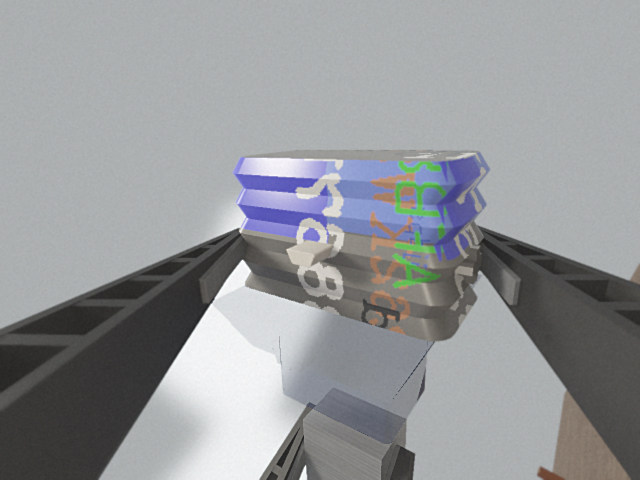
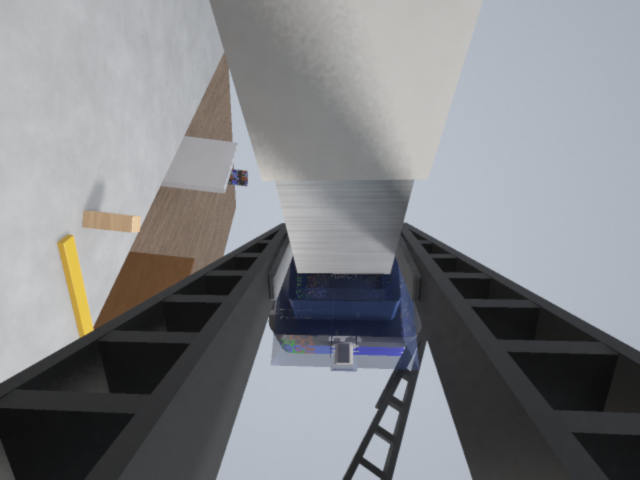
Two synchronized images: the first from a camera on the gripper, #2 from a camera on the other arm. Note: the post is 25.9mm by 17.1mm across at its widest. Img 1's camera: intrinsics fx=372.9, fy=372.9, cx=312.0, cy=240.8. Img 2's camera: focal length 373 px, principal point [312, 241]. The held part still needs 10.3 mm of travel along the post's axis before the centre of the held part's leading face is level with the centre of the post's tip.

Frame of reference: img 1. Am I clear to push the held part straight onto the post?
Yes. It's lined up and straight, so guide it straight on.
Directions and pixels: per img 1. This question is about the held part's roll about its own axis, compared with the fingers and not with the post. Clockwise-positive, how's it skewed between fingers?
+30°
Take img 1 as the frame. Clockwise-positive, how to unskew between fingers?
-30°
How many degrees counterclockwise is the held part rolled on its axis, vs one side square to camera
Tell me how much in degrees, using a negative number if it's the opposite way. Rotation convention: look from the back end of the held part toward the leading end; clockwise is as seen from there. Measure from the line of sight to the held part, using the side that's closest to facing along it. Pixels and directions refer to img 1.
-30
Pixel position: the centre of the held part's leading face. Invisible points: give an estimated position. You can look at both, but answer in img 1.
[353, 390]
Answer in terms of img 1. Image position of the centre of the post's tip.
[354, 419]
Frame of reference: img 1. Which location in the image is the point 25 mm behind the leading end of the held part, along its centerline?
[352, 313]
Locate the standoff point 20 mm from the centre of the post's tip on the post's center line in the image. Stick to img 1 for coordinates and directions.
[353, 362]
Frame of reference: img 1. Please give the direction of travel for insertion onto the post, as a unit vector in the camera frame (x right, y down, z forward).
[0.04, 0.95, 0.30]
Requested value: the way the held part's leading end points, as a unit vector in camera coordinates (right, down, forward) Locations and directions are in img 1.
[0.04, 0.95, 0.30]
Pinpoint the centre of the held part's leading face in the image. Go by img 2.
[343, 262]
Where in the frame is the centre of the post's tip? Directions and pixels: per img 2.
[343, 246]
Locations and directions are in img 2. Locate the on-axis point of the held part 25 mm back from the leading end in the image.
[343, 291]
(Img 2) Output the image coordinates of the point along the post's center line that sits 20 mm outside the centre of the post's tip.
[343, 275]
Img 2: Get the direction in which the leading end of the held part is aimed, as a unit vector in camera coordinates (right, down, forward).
[-0.07, -0.49, -0.87]
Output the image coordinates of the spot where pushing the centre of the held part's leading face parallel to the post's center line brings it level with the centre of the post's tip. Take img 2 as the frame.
[343, 246]
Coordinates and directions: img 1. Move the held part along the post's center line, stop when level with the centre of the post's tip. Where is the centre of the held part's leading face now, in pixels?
[353, 419]
